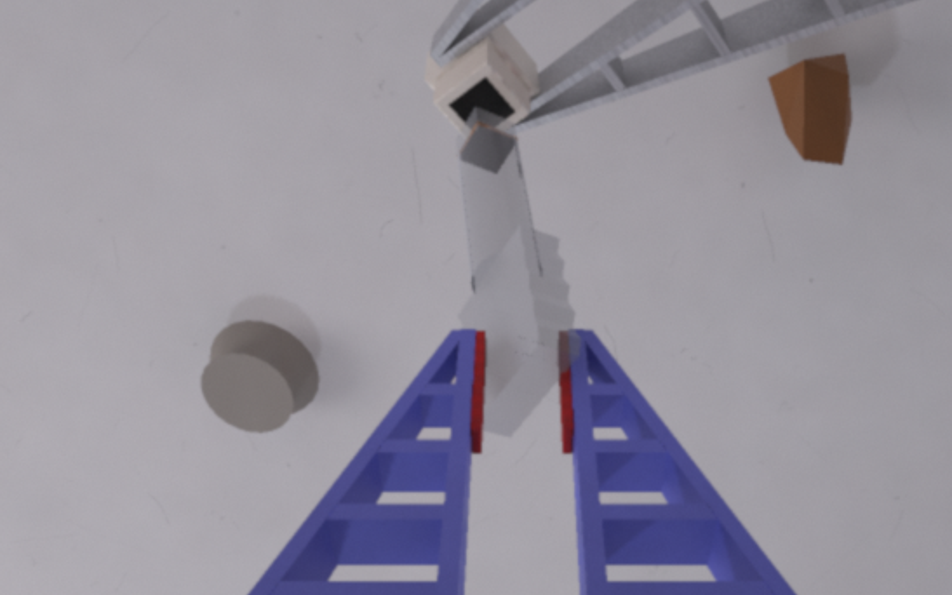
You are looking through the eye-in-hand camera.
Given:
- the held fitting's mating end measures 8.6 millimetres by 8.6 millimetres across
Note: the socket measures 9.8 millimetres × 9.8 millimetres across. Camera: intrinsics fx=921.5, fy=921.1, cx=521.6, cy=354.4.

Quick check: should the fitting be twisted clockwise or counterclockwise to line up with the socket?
clockwise
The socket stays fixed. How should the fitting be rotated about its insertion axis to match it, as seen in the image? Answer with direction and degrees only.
clockwise 23 degrees
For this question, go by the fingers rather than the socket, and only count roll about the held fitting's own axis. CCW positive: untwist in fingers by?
+29°
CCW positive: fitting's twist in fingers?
-29°
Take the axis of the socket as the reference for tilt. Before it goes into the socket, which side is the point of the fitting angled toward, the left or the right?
It's angled toward the left.
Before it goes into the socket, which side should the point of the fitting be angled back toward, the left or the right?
It should be angled back toward the right.
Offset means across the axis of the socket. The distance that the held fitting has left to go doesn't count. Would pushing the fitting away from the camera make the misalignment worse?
Yes
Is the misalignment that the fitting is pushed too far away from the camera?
Yes
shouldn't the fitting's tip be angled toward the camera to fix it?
no
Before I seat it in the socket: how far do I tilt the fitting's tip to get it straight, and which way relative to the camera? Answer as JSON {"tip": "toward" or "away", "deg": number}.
{"tip": "away", "deg": 6}
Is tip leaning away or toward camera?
toward
